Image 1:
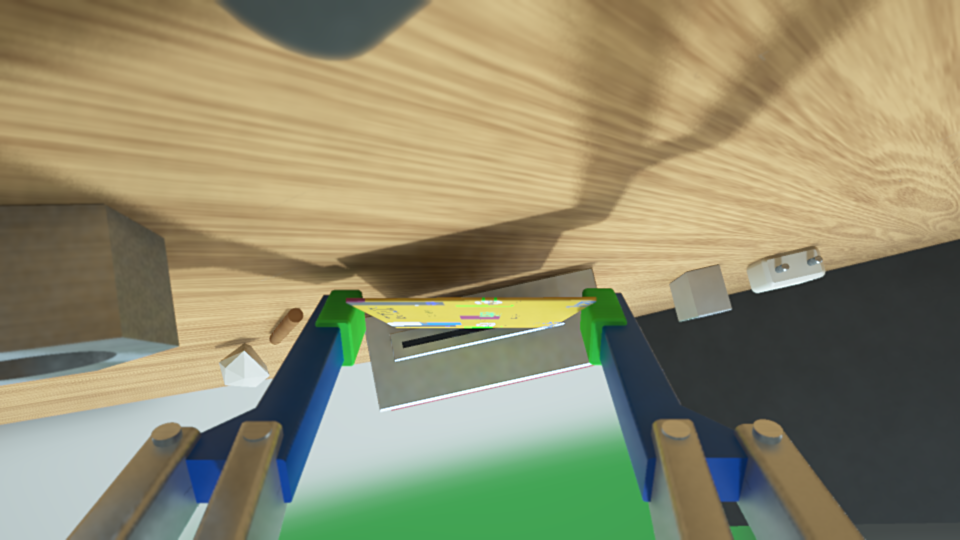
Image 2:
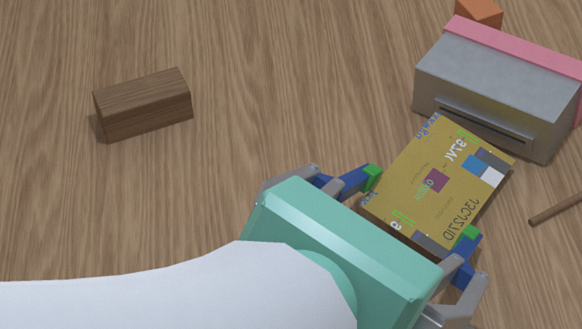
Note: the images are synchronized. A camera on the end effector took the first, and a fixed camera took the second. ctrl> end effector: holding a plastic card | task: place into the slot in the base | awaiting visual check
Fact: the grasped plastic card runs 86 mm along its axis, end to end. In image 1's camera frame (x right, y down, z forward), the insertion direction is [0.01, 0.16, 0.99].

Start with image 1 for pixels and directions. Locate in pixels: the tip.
(474, 326)

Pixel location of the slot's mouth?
(477, 328)

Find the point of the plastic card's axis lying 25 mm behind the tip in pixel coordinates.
(473, 321)

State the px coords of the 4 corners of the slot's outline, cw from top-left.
(401, 341), (550, 309), (552, 315), (402, 348)

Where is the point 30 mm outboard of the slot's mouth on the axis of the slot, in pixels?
(475, 322)

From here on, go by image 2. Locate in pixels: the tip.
(475, 135)

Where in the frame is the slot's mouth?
(481, 125)

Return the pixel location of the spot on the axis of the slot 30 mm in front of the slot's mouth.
(457, 156)

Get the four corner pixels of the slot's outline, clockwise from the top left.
(439, 106), (525, 141), (525, 144), (439, 109)

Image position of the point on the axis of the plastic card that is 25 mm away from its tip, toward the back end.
(454, 162)

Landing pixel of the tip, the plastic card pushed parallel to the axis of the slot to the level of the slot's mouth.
(482, 126)

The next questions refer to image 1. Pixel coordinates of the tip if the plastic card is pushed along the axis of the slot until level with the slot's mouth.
(474, 328)

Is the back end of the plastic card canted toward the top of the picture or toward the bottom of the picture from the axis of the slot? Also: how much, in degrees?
0 degrees

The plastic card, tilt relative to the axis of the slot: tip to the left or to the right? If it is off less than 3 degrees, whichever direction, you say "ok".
ok

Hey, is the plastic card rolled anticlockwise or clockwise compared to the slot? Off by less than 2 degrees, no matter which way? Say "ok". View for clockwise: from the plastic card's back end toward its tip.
clockwise

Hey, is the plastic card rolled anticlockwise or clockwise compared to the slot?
clockwise

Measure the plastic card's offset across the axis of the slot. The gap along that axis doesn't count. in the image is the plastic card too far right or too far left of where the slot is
too far left

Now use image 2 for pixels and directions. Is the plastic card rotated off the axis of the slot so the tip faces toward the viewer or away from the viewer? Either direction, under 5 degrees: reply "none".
none

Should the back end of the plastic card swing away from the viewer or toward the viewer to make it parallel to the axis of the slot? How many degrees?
0 degrees
